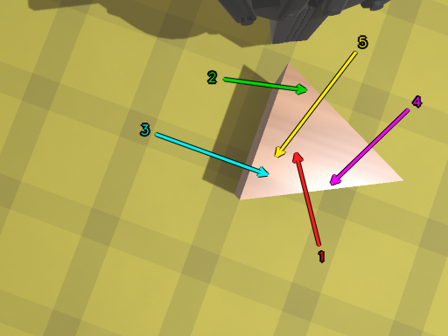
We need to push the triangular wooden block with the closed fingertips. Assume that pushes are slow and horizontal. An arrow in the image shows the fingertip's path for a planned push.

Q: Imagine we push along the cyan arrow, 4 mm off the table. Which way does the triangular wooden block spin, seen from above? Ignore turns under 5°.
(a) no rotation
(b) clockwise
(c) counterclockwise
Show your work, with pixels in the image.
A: The push goes from (156, 134) to (266, 174).
In the image, it goes mostly right.
The center of mass is at (299, 150). Projected to the push's height, it's at (292, 152).
The push's line passes below the center of mass.
Pushing right, below the center of mass, turns it counterclockwise.
Answer: c
